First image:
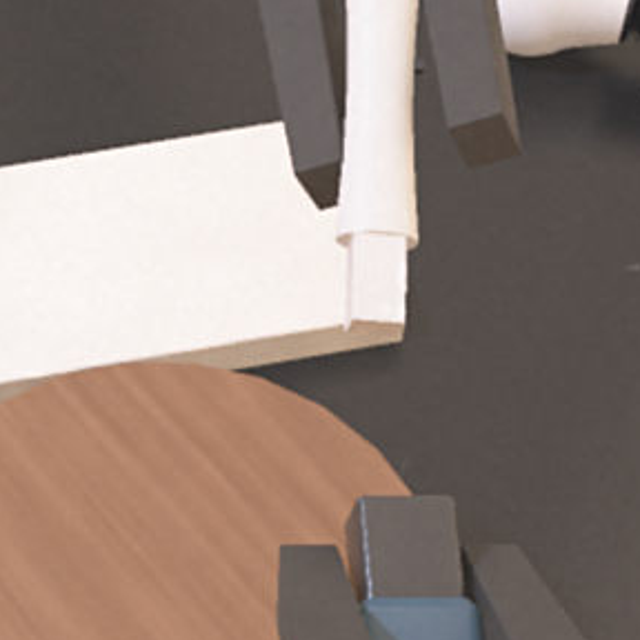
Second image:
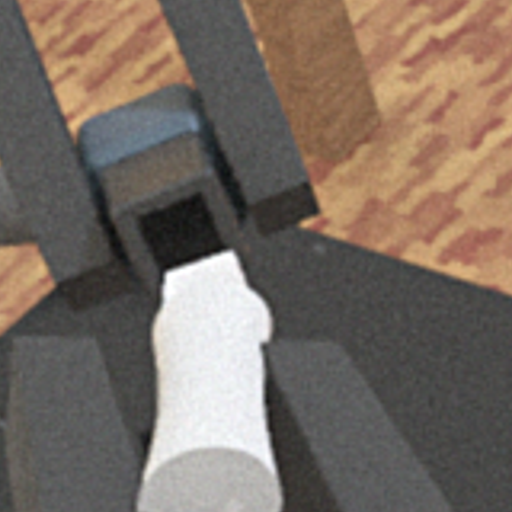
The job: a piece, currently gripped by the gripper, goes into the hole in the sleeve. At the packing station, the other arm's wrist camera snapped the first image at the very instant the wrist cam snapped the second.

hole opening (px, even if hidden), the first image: (397, 508)
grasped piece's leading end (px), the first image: (373, 327)
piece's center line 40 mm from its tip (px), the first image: (381, 14)
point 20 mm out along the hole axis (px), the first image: (381, 343)
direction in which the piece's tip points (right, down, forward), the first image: [-0.09, 0.94, -0.33]
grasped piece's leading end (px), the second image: (212, 293)
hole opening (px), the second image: (181, 237)
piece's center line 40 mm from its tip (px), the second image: (209, 457)
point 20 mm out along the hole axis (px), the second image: (209, 321)
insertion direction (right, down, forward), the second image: [0.05, -0.23, 0.97]
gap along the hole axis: 20.9 mm
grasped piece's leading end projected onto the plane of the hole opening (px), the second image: (182, 208)
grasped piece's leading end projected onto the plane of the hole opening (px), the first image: (390, 501)
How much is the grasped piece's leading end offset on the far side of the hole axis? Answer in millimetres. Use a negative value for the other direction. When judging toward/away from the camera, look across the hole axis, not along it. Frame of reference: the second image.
-2.8
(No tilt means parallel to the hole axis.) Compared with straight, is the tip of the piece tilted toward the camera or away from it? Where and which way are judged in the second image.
The tip is tilted 8° away from the camera.
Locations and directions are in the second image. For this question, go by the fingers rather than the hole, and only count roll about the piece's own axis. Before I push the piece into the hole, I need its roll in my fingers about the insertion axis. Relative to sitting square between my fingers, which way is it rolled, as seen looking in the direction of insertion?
Counterclockwise
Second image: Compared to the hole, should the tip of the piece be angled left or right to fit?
Left.
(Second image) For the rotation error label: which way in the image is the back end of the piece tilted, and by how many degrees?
Left, 6°
